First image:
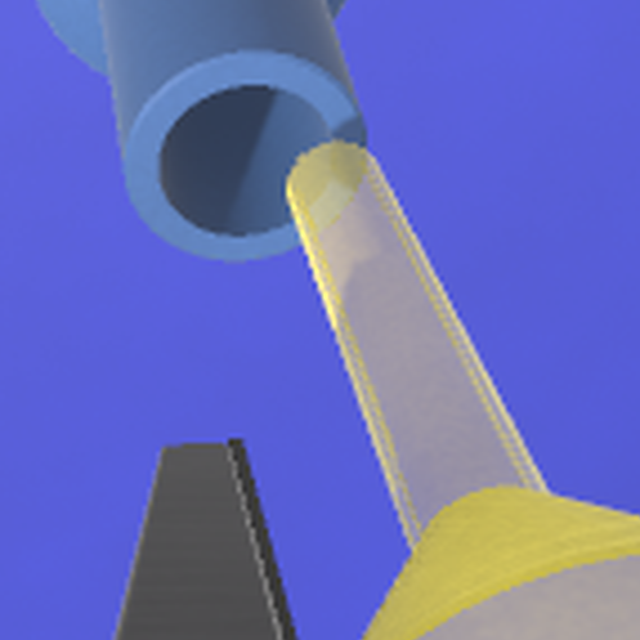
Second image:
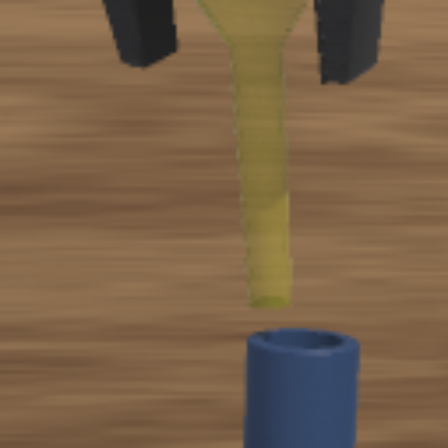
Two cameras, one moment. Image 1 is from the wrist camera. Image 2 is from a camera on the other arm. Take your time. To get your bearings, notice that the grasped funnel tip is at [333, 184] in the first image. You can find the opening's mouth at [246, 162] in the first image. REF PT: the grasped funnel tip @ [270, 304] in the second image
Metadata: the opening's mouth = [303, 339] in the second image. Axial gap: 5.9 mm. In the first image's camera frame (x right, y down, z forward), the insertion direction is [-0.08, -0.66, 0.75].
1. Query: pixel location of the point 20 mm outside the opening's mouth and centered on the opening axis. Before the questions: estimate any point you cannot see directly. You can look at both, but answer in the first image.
[279, 305]

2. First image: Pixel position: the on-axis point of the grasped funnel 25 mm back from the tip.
[408, 356]

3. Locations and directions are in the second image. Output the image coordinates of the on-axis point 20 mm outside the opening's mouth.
[307, 230]

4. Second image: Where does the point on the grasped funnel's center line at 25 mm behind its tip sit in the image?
[262, 167]

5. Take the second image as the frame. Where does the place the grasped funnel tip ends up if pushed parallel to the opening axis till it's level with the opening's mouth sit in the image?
[269, 336]

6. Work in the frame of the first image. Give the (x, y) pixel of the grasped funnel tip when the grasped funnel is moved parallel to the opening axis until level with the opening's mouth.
[322, 144]

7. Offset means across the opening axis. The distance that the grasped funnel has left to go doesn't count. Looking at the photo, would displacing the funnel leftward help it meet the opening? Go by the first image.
Yes

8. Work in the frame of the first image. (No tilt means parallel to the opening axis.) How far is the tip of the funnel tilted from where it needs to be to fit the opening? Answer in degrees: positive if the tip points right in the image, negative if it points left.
-4.0°

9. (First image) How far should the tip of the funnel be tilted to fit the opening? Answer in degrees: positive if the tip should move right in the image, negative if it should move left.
+4.0°

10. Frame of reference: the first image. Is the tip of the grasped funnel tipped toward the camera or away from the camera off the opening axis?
away

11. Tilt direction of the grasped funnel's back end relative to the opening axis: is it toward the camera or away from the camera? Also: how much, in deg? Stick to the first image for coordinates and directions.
2.6° toward
